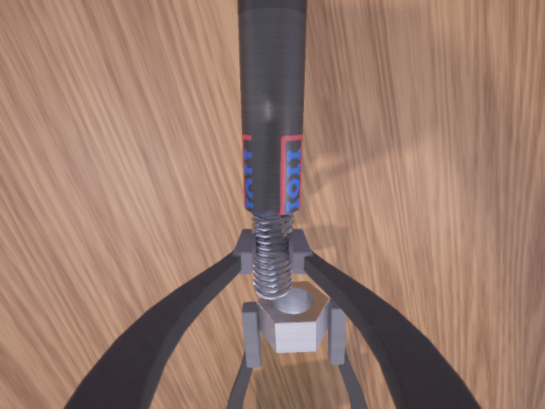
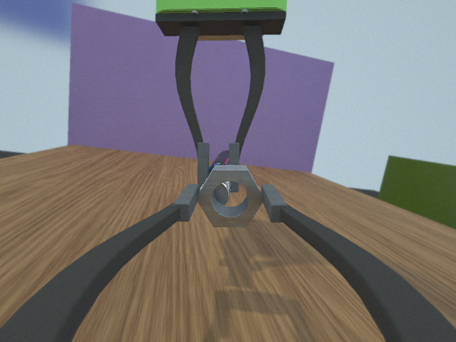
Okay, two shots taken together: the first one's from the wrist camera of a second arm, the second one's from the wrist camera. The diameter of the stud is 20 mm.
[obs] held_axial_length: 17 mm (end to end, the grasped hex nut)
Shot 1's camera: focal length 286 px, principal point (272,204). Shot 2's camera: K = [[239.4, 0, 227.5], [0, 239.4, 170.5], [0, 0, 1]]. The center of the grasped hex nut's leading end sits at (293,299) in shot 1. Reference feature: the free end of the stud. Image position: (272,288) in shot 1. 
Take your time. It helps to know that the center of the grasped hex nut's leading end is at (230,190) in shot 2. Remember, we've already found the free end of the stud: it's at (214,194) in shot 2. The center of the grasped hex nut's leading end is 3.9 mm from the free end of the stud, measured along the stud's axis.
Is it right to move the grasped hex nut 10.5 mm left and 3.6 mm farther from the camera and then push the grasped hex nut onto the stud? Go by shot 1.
Not yet. Swing the grasped hex nut's rear end 3° left, pivoting on its leading end. Then make that move, and push it straight on.
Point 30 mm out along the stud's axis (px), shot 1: (272,335)
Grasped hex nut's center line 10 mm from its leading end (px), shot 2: (230,195)
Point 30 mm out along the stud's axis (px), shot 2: (207,212)
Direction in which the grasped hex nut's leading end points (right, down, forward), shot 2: [0.01, -0.20, 0.98]
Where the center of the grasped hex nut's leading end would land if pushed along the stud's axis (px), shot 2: (230,189)
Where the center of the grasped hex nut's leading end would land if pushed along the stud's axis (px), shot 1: (293,293)
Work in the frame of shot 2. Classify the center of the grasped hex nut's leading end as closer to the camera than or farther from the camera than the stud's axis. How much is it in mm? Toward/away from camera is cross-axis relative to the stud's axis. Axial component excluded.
6.7 mm closer
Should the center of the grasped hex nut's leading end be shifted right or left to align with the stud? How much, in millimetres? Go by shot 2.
8.9 mm left
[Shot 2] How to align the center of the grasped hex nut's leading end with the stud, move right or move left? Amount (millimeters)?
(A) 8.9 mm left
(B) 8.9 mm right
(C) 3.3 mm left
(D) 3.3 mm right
A
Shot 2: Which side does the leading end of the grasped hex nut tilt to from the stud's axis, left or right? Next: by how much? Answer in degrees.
3° left
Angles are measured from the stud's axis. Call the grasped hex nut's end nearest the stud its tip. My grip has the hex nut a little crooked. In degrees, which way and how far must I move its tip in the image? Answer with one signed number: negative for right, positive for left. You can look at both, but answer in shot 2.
-3°
